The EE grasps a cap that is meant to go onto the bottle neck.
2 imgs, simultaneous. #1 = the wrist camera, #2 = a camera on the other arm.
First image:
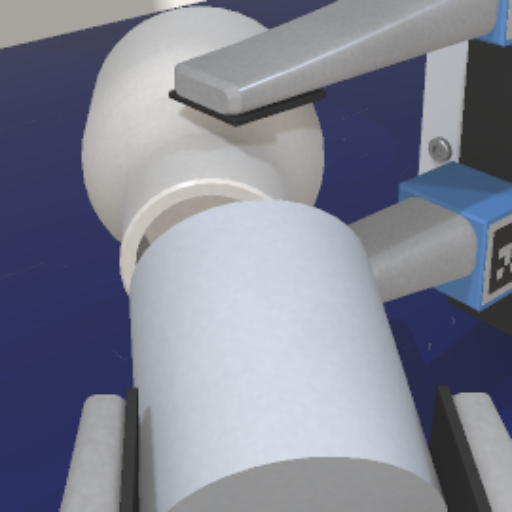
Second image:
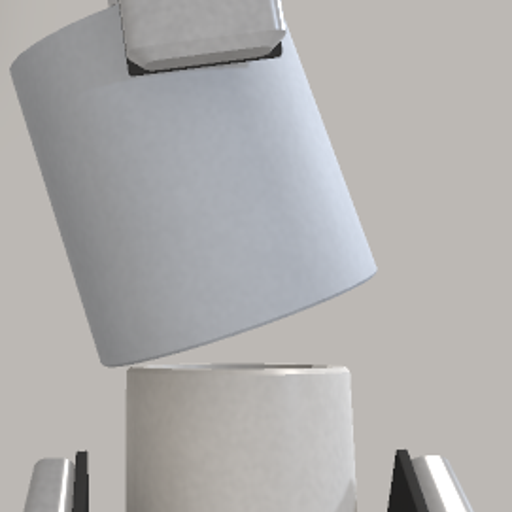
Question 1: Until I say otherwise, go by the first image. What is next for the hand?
Tilt the cap's rear end 2° left and 19° toward the camera, pivoting on its leading end. Move the cap 4.4 mm left. Then slide it straight on.
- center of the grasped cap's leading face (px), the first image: x=249, y=285
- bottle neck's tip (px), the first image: x=210, y=263
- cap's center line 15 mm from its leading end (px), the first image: x=270, y=398
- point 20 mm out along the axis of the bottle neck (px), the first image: x=218, y=364
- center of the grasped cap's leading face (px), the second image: x=239, y=317
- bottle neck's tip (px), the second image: x=237, y=366
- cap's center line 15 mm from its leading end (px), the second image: x=189, y=171
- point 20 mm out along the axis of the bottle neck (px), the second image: x=232, y=169
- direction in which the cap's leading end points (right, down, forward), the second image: [0.32, 0.93, -0.18]
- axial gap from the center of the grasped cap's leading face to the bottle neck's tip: 4.7 mm
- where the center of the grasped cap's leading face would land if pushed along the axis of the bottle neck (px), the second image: x=240, y=367
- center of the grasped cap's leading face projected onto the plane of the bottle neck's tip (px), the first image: x=246, y=264
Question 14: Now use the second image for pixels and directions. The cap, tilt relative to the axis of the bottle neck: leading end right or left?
right
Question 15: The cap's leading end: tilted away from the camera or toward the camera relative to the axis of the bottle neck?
away
